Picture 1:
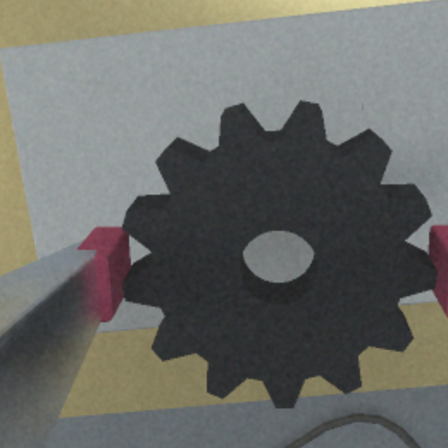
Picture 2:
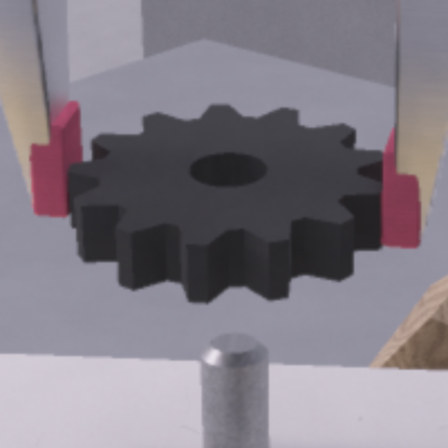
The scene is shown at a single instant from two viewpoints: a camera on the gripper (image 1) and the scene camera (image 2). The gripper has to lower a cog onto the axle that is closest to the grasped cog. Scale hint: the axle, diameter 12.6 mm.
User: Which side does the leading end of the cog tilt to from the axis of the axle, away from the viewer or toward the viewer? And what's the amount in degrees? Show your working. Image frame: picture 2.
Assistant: If it were straight, the cog would be seen about 68° from end-on
It's seen about 62° from end-on
Its rear end leans 68 - 62 = 6° toward the viewer, so its leading end points away from the viewer
Answer: Away, 6°
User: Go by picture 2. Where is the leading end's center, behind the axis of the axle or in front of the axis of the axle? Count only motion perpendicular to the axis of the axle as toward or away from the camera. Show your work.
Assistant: Leading end at (229, 225), axle at (234, 343)
Gap along the axis ≈ 25.1 mm
Pushed straight on, it lands at (231, 353)
Its miss has a component of 10.3 px toward the viewer
Scale that way ≈ 2.37 px/mm
Offset = 10.3 / 2.37 = 4.3 mm
Answer: In front
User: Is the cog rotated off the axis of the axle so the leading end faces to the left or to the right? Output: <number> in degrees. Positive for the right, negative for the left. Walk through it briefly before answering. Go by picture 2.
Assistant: Leading end at (229, 225)
10 mm back along its center line: (228, 174)
If it were straight, that would be at (228, 172)
The difference has a component of 0.0 px to the left
At about 5.73 px/mm, that's 0.0 / 5.73 = 0.0 mm
Its rear end leans asin(0.0 / 10) = 0° that way
Answer: 0
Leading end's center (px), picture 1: (278, 248)
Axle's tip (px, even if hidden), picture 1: (278, 204)
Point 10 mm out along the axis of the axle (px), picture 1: (277, 212)
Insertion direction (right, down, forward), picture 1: [0.02, -0.24, 0.97]
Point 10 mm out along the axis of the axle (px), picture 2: (233, 293)
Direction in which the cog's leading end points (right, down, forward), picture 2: [0.02, 0.86, 0.50]
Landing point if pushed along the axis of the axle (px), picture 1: (280, 223)
